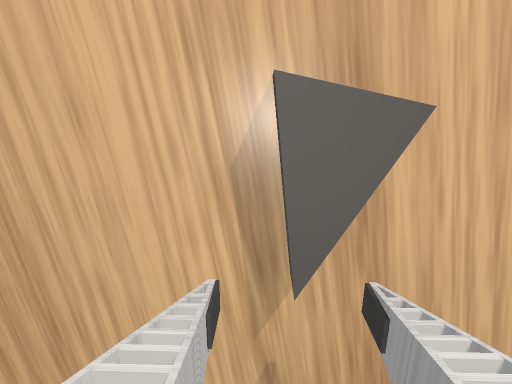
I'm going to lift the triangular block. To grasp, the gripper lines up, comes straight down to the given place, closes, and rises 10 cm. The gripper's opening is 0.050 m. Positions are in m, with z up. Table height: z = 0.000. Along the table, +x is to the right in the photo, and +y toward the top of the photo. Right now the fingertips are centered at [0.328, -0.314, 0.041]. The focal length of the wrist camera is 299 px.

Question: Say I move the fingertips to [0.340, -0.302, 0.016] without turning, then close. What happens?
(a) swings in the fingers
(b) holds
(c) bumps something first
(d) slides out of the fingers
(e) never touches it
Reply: b

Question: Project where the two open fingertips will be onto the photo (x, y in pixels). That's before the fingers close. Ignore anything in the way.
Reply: [256, 234] and [375, 236]

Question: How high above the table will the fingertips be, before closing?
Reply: 0.016 m
